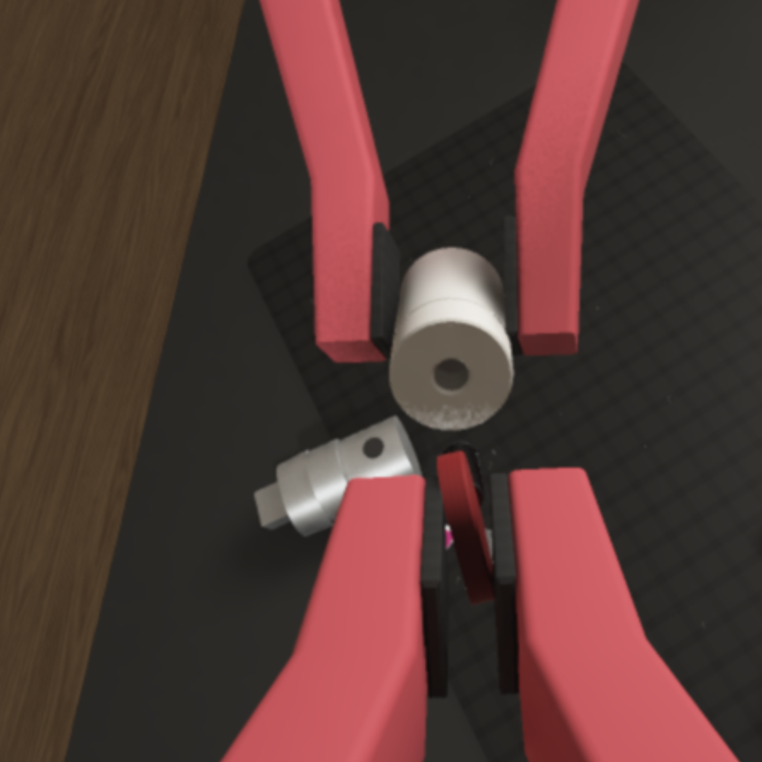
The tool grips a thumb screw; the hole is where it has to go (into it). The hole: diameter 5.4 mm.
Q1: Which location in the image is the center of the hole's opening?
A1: (451, 376)
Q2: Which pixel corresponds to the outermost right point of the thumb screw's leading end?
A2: (478, 456)
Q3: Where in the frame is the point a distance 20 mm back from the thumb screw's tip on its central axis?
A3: (470, 546)
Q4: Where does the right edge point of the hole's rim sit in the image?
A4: (469, 376)
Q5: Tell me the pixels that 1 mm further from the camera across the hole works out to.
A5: 5.9
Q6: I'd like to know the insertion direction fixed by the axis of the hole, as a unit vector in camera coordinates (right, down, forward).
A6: [-0.04, -0.37, 0.93]
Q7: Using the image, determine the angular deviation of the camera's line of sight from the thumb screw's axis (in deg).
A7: 30°
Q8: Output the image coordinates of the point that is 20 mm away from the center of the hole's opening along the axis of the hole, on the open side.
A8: (450, 439)
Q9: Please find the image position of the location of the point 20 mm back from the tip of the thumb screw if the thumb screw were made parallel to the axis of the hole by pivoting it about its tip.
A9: (460, 546)
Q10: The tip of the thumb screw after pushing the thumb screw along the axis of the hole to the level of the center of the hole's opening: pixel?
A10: (458, 372)
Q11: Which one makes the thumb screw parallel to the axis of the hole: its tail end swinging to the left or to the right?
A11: Left
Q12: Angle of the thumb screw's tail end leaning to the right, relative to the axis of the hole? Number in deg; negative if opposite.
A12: 3
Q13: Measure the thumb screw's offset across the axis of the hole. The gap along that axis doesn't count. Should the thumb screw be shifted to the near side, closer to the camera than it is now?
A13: No
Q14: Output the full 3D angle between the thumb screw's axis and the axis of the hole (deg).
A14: 3°
